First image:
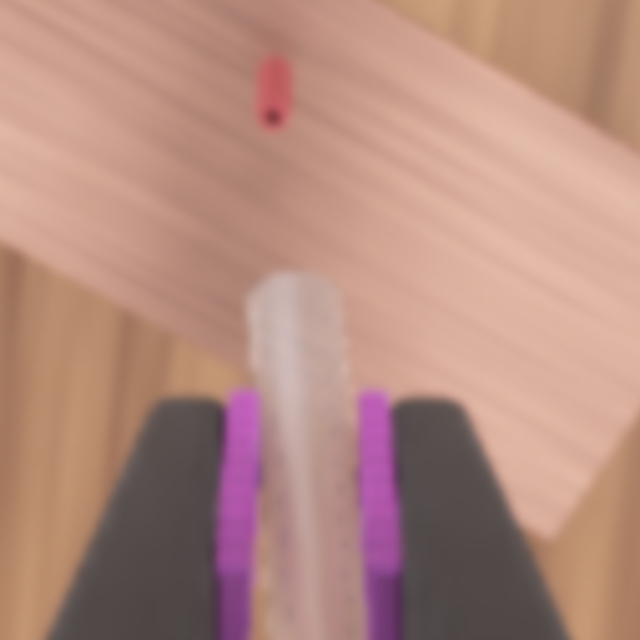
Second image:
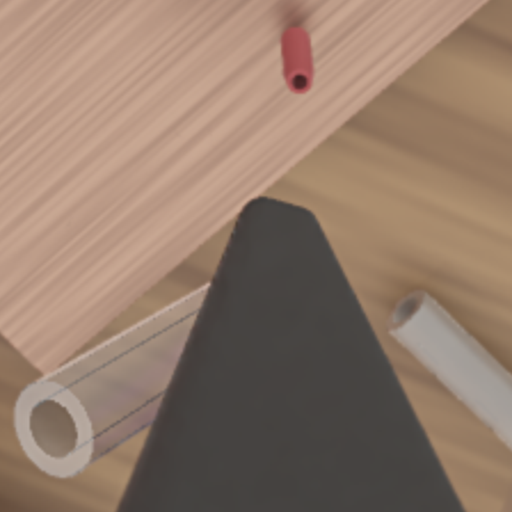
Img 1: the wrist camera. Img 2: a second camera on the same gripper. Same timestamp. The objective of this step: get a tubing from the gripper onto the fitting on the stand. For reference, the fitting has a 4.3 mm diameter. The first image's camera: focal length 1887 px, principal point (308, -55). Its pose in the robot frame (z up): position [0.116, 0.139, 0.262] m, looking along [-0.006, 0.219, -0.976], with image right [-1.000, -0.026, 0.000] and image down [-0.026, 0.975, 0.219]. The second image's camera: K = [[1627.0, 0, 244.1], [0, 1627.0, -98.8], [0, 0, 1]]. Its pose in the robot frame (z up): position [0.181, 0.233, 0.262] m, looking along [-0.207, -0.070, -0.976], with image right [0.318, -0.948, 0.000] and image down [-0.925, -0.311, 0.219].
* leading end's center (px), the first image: (294, 296)
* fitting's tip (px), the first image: (273, 117)
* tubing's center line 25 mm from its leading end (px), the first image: (315, 567)
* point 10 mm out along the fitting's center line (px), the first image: (271, 146)
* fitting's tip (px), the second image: (299, 81)
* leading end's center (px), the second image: (309, 271)
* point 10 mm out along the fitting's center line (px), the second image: (302, 108)
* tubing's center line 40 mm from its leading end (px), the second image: (67, 420)
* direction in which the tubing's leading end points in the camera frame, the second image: [0.52, -0.10, 0.85]
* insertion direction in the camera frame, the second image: [0.00, -0.22, 0.98]
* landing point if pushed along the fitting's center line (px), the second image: (294, 101)
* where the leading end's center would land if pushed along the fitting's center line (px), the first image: (297, 116)
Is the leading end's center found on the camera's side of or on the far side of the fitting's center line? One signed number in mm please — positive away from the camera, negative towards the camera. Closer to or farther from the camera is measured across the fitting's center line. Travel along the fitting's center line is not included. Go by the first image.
-0.2
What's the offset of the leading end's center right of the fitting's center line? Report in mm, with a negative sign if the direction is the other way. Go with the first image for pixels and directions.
2.8
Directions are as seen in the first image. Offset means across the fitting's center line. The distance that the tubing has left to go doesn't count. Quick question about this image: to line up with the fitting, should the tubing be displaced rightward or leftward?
It should be displaced leftward.
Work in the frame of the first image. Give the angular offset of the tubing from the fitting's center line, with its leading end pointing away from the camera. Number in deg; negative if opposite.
-31
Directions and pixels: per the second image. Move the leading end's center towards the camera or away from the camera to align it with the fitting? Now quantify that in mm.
towards, 2.6 mm
